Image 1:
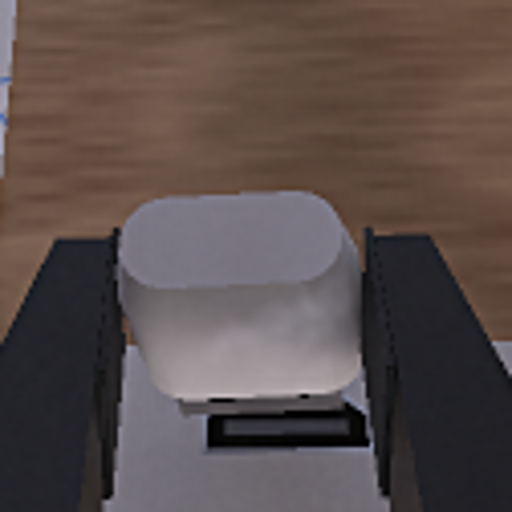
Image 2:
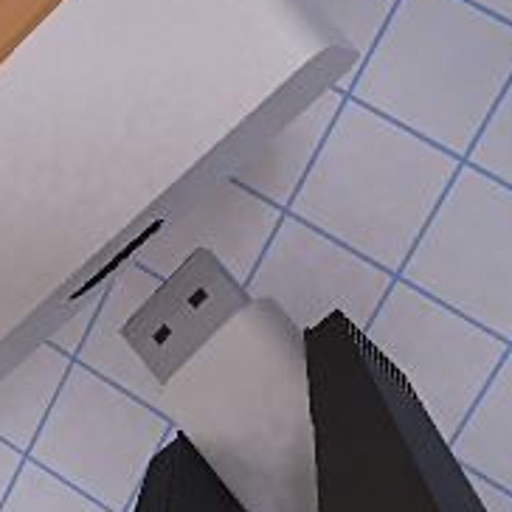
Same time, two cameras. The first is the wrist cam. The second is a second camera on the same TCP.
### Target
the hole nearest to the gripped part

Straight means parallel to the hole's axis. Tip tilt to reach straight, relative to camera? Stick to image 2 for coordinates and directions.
12° toward the camera.
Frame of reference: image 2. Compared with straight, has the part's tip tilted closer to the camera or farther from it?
Farther from the camera.
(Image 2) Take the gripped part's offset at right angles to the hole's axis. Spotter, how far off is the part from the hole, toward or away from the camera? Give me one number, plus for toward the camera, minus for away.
+1 mm
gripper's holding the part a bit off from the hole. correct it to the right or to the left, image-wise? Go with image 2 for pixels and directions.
to the left
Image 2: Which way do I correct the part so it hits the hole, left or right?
left
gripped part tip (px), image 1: [262, 388]
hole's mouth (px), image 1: [287, 422]
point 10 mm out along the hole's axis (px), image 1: [290, 366]
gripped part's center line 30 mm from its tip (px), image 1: [232, 249]
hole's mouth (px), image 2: [119, 258]
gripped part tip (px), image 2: [166, 288]
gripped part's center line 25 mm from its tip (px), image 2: [303, 455]
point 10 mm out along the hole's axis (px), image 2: [171, 325]
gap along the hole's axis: 6 mm
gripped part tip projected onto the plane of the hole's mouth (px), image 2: [132, 246]
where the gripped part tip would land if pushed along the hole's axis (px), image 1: [261, 423]
